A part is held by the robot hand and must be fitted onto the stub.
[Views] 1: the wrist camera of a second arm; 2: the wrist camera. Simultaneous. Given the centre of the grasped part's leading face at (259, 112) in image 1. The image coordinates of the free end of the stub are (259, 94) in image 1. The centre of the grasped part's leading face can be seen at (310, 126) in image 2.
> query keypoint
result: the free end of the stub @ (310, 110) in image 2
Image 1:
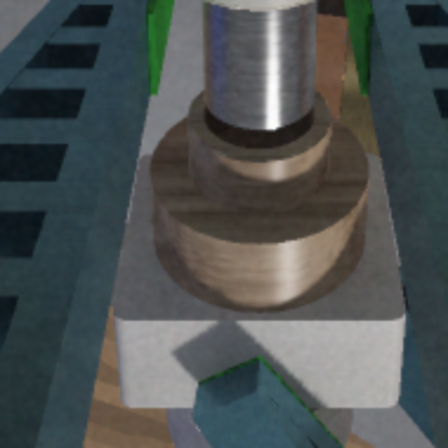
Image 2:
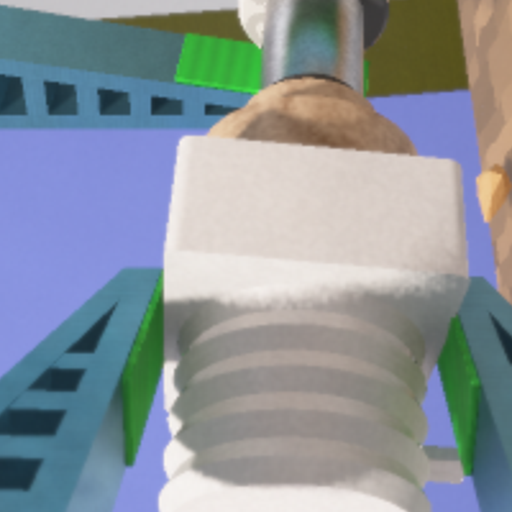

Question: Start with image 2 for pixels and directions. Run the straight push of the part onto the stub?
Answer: Yes. It's lined up and straight, so push it straight on.
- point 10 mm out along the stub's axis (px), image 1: (259, 155)
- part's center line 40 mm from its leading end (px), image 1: (259, 334)
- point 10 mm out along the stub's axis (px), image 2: (309, 167)
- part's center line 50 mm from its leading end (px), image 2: (296, 472)
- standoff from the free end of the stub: 2.9 mm
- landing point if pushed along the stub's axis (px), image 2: (310, 110)
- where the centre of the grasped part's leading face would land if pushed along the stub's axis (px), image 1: (259, 94)
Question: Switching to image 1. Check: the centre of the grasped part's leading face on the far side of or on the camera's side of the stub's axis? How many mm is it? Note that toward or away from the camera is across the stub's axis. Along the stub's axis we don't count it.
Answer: 0.0 mm
